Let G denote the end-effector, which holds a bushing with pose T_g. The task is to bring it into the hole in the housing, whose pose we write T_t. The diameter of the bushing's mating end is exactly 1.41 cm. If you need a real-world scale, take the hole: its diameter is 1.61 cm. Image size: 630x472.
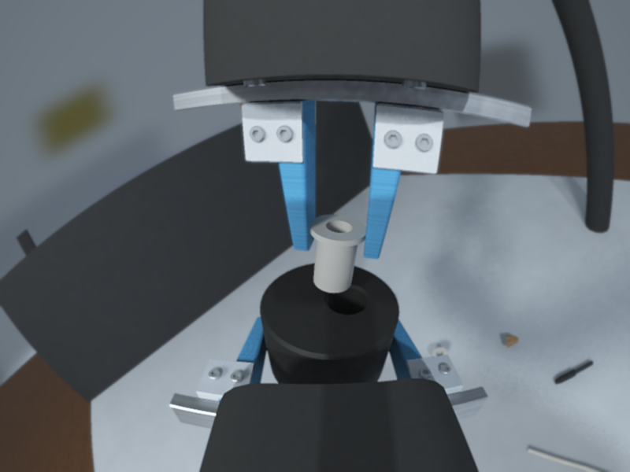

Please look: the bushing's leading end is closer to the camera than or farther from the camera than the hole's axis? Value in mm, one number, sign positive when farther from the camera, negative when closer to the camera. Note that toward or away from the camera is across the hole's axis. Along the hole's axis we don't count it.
+1.2
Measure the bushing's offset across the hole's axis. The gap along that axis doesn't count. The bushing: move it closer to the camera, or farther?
Closer
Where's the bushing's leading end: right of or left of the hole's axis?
Left
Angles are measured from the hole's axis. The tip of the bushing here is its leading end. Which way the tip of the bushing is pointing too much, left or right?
It points too much to the left.
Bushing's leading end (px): [332, 280]
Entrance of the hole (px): [347, 298]
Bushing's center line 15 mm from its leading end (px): [336, 246]
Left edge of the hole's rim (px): [326, 297]
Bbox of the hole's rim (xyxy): [326, 285, 367, 313]
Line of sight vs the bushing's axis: 52°
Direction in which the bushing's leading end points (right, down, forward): [-0.06, 0.89, 0.46]
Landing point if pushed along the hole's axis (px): [331, 295]
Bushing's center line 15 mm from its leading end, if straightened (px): [334, 246]
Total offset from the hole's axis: 6.3 mm
